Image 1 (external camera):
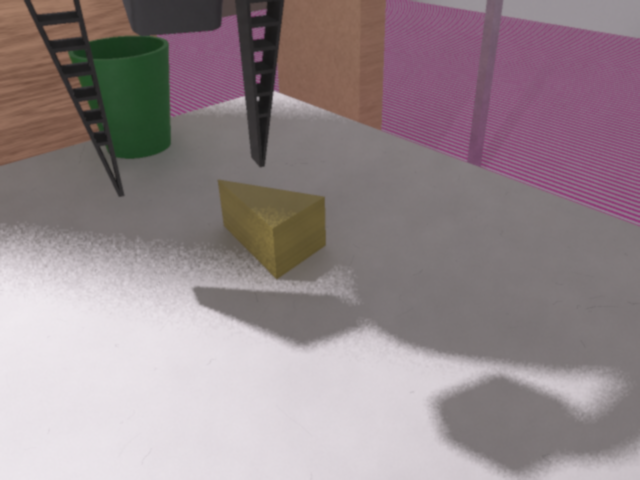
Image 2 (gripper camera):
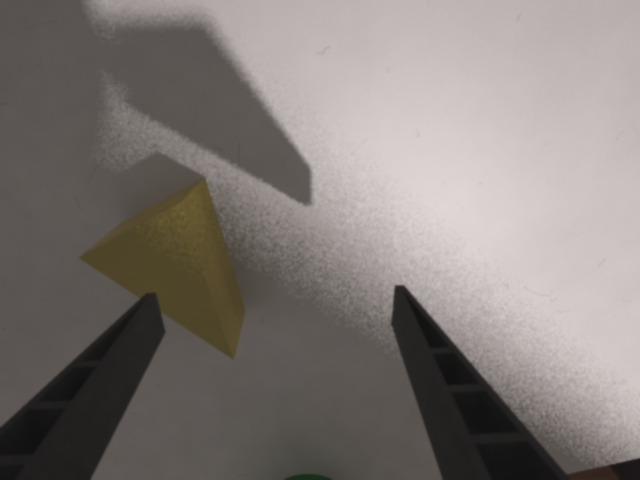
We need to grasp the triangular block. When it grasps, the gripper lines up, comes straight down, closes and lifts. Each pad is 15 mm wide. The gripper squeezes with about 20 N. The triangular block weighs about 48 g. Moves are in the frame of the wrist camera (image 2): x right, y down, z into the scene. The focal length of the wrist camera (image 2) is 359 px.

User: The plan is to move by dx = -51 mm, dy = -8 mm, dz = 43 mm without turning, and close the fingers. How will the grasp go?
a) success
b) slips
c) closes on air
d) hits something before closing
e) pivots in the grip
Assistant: a

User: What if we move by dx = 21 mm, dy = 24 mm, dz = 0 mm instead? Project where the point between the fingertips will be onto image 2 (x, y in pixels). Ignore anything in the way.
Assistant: (344, 388)

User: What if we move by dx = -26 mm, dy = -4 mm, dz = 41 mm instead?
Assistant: (228, 281)

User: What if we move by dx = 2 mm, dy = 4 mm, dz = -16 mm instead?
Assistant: (278, 335)
